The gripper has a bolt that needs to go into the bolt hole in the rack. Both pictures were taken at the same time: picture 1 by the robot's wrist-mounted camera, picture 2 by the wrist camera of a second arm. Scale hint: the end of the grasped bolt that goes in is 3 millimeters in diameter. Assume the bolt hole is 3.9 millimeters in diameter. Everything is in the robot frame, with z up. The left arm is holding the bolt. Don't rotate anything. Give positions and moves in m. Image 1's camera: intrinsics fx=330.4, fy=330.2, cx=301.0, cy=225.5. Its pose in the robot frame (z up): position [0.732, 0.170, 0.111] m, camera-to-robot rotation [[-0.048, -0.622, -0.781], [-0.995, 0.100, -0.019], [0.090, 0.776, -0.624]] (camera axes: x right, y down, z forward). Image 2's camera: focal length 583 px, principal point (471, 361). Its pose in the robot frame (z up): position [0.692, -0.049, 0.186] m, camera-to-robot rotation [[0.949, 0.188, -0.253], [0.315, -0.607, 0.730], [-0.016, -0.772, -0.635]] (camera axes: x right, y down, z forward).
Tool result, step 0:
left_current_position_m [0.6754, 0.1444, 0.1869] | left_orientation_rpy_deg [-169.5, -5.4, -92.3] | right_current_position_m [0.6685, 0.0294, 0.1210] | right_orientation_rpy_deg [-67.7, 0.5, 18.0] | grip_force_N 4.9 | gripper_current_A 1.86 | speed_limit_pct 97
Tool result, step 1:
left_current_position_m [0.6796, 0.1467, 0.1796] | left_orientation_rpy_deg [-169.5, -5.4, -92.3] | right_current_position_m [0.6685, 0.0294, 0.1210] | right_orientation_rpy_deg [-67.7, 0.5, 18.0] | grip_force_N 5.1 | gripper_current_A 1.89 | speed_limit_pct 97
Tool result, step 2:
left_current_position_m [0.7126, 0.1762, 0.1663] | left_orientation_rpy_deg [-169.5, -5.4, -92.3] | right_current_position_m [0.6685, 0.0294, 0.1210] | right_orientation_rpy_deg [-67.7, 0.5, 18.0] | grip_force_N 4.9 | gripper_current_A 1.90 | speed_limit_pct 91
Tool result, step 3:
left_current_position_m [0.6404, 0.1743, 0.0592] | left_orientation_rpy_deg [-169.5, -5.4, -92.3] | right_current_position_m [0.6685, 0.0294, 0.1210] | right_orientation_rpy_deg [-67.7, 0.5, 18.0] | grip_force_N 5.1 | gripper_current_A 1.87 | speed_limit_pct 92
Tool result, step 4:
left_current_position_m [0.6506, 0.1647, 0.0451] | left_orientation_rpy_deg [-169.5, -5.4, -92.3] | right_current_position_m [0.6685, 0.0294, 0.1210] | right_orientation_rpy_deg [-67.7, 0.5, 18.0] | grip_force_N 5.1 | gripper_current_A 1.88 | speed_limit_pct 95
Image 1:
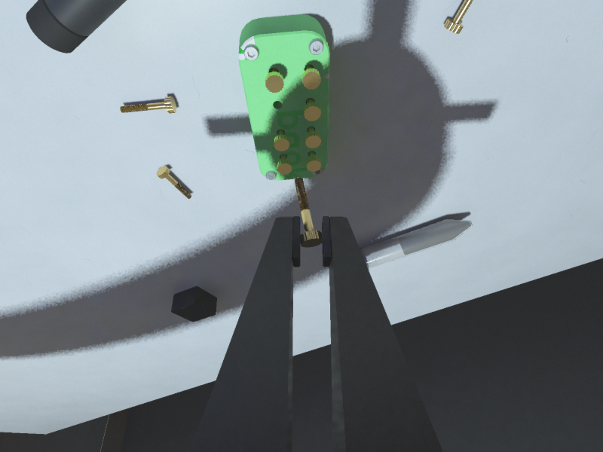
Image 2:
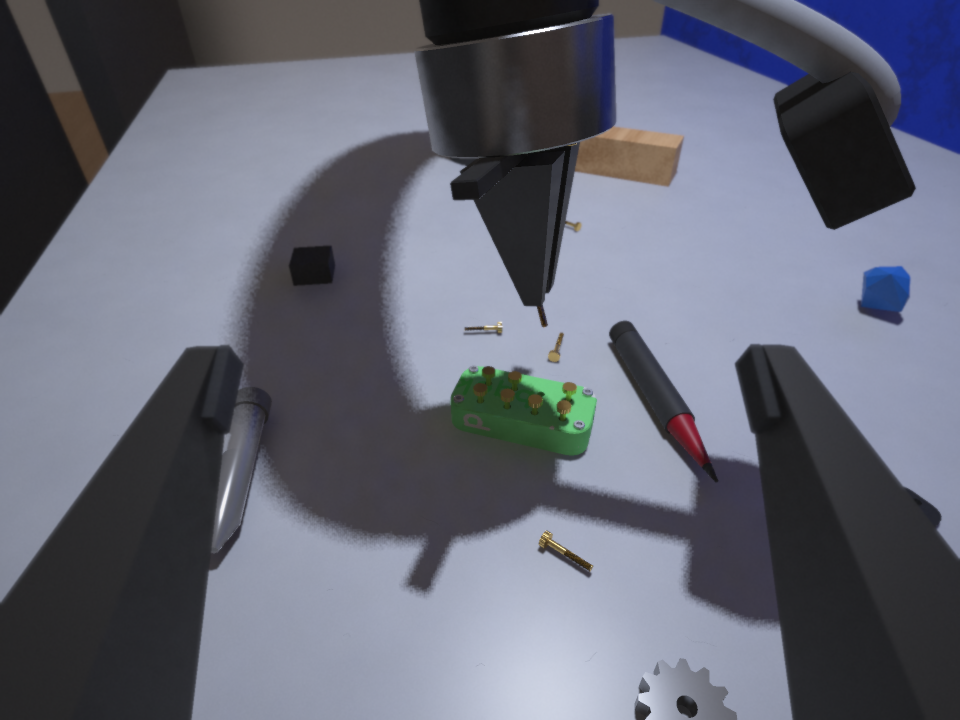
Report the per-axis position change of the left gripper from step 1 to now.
[-0.0290, 0.0180, -0.1345]
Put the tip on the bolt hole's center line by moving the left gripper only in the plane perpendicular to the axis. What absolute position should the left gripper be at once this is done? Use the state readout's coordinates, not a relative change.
[0.6505, 0.1698, 0.0451]
